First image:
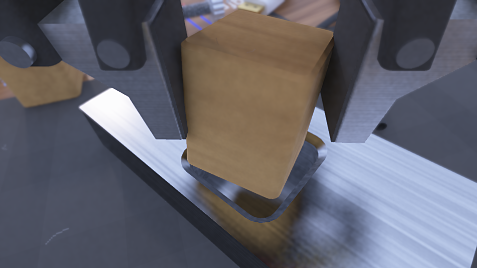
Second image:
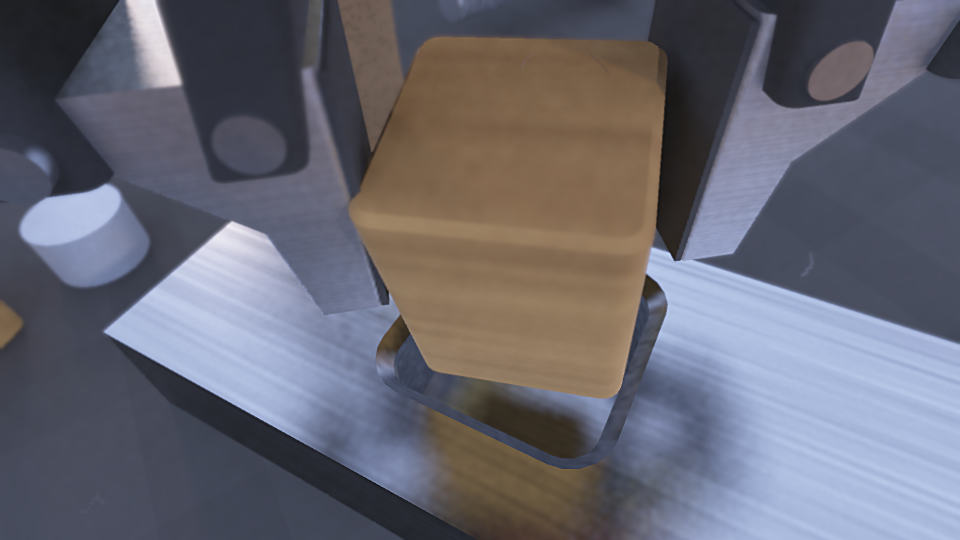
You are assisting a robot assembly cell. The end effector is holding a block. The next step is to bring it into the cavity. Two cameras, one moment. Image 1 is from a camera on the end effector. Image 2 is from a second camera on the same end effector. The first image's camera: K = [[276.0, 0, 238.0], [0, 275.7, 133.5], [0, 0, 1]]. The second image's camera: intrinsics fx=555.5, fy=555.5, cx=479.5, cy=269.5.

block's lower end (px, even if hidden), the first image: (248, 151)
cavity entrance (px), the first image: (254, 152)
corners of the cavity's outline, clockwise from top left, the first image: (181, 159), (246, 104), (325, 146), (264, 221)
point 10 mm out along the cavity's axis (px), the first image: (254, 128)
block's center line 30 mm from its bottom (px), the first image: (265, 40)
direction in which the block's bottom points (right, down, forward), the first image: [-0.08, 0.75, 0.65]
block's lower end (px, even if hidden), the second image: (533, 301)
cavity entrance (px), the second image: (525, 325)
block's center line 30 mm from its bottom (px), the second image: (516, 128)
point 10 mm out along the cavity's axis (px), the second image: (527, 275)
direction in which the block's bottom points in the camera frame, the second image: [0.13, 0.54, 0.83]
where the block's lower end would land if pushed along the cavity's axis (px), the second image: (533, 313)
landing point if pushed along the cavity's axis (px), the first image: (248, 157)

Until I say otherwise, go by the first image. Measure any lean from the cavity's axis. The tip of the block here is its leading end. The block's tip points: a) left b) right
a

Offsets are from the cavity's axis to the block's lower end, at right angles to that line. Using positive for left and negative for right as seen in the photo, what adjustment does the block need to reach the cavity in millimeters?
-1.5 mm

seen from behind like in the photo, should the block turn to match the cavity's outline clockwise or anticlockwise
clockwise

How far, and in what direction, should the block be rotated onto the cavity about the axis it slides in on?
14 degrees clockwise

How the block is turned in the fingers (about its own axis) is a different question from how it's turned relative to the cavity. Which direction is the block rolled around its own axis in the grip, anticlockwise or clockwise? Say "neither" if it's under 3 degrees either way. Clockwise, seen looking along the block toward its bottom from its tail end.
clockwise

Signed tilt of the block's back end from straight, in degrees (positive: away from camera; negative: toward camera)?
+7°

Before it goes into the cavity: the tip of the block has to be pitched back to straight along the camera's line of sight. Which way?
Away from the lens

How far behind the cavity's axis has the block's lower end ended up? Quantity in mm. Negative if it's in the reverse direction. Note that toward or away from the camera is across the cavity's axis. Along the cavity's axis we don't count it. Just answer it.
-1.6

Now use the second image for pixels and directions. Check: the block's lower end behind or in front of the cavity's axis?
behind

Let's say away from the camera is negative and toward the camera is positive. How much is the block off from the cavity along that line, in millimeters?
-2.0 mm
